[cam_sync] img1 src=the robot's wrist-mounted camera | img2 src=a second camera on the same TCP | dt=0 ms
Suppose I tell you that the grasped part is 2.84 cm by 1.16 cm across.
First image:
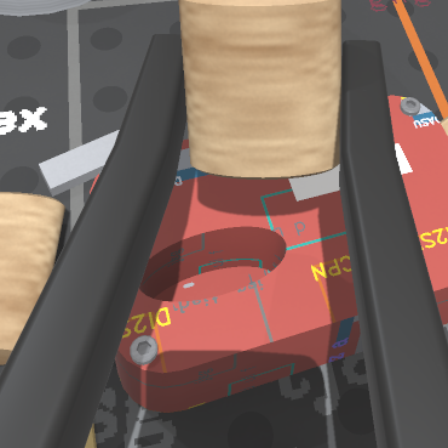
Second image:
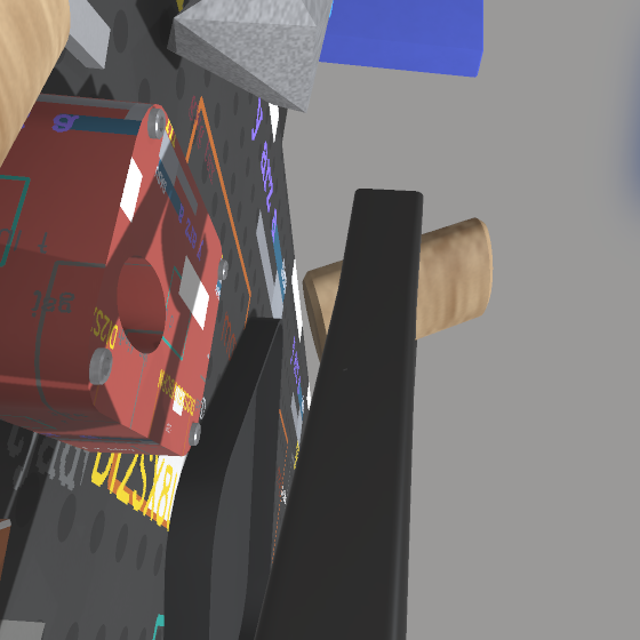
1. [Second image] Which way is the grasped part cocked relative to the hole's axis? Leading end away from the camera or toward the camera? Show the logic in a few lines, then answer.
If it were straight, the grasped part would be seen about 86° from end-on
It's seen about 95° from end-on
Its tail end leans 95 - 86 = 9° away from the camera, so its leading end points toward the camera
Answer: toward
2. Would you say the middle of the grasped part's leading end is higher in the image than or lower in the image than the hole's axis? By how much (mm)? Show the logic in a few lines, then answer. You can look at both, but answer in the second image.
Leading end at (313, 325), hole at (144, 306)
Gap along the axis ≈ 27.9 mm
Pushed straight in, it lands at (159, 315)
Its miss has a component of 8.0 px down in the image
Scale that way ≈ 5.76 px/mm
Offset = 8.0 / 5.76 = 1.4 mm
Answer: 1.4 mm lower
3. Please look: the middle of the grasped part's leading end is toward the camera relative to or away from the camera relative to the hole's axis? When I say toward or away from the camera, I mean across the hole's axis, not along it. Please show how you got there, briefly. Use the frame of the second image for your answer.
The second image: leading end at (313, 325), hole at (144, 306)
The first image: leading end at (266, 166), hole at (213, 262)
Let g be the gap along the axis, d the offset away from the second image's camera, and s the offset downward in the second image
s ≈ 1.4 mm
In the second image it looks 29.7 mm out along the axis: 0.96 g + 0.27 d = 29.7
In the first image it looks 9.7 mm across the axis (right is positive): 0.87 d + 0.49 s = 9.7
Solving: g = 28.0 mm, d = 10.4 mm
Answer: away
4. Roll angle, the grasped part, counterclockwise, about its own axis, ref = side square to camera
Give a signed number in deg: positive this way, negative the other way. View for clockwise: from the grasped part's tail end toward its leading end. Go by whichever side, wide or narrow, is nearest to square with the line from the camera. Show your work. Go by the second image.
Across its leading end, its midline runs from (306, 307) to (320, 345)
Square to the camera, that would run from (305, 302) to (320, 349)
So it's rolled about 35° clockwise
Answer: -35
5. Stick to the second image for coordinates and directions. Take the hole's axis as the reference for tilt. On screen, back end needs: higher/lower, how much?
Lower, 23°
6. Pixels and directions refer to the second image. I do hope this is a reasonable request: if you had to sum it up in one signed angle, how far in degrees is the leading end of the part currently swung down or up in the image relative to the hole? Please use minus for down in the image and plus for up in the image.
-23°
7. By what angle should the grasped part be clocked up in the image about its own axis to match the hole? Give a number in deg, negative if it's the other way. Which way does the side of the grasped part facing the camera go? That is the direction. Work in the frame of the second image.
-21
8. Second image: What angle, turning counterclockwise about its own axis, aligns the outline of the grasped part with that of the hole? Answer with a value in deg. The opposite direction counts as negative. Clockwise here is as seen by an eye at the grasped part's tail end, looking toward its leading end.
21
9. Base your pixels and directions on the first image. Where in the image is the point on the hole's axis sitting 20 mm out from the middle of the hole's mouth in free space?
(213, 209)
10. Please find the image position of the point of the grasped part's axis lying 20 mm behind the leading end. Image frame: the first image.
(262, 68)
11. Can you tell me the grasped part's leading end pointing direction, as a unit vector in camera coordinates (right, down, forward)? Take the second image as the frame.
[-0.91, 0.28, -0.30]
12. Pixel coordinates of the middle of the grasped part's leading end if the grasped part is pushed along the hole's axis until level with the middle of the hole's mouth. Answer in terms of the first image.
(260, 243)
